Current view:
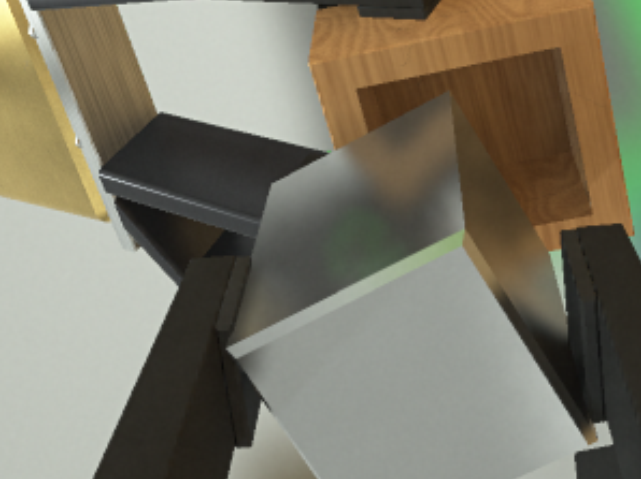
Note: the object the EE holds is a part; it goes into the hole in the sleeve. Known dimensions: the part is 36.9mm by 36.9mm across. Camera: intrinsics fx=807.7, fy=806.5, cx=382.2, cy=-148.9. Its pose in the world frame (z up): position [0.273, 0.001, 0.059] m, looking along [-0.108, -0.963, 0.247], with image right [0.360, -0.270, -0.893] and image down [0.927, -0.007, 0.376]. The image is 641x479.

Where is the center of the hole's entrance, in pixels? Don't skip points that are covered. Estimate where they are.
(477, 153)

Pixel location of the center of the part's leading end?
(411, 215)

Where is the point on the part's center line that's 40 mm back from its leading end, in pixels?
(413, 401)

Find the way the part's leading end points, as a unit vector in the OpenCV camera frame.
[0.03, -0.18, 0.98]

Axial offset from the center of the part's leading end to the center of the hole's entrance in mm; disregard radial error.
4.3 mm

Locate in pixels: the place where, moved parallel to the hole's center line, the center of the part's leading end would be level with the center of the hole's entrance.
(410, 198)

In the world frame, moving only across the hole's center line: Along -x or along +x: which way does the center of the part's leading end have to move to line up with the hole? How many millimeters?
-x, 4.1 mm

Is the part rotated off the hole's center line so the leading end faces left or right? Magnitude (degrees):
right, 1°

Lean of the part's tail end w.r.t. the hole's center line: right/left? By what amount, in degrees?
left, 1°

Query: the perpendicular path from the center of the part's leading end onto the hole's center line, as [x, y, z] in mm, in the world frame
[-4.1, -0.4, -15.3]

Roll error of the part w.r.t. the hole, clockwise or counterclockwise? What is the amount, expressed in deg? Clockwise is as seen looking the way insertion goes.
counterclockwise, 17°

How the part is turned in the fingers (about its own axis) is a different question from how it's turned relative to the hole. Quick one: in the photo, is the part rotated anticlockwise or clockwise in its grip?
It's rotated anticlockwise in its grip.

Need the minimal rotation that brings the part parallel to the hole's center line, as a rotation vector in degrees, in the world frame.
[1, -1, -7]

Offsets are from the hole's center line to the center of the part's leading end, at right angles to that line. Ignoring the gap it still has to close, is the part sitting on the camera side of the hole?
No

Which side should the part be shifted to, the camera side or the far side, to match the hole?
The camera side, 8.6 mm.

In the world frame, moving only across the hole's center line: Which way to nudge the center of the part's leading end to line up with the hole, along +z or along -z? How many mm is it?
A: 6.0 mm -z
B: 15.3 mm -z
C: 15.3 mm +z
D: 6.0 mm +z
B

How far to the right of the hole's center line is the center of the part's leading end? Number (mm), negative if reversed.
-13.3

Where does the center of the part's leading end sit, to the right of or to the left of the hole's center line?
left

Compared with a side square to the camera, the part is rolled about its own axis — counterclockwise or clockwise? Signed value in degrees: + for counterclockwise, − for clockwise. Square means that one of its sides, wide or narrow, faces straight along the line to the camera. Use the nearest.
30

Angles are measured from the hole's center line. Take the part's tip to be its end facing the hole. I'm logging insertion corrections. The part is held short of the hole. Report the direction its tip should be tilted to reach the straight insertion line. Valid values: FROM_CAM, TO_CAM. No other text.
TO_CAM

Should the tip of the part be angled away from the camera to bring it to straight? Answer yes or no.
no
